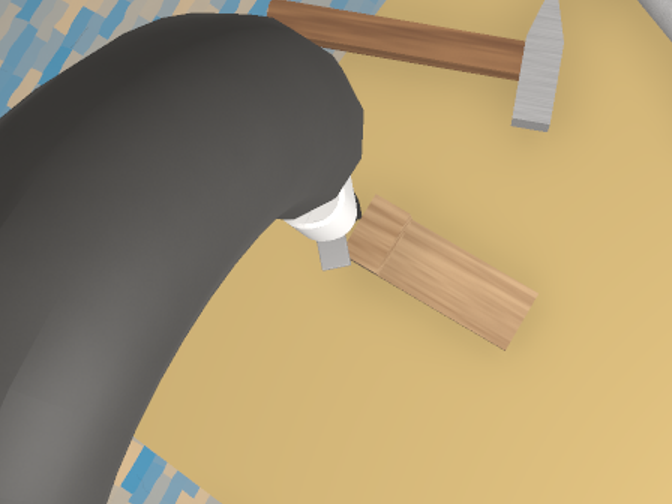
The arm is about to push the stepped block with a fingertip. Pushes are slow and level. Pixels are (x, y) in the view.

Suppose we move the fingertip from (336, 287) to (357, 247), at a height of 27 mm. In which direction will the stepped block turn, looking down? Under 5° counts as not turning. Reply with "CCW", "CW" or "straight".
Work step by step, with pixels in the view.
In the view, it goes mostly up.
The center of mass is at (424, 265).
The push's line passes left of the center of mass.
Pushing up, left of the center of mass, turns it clockwise.
Answer: CW
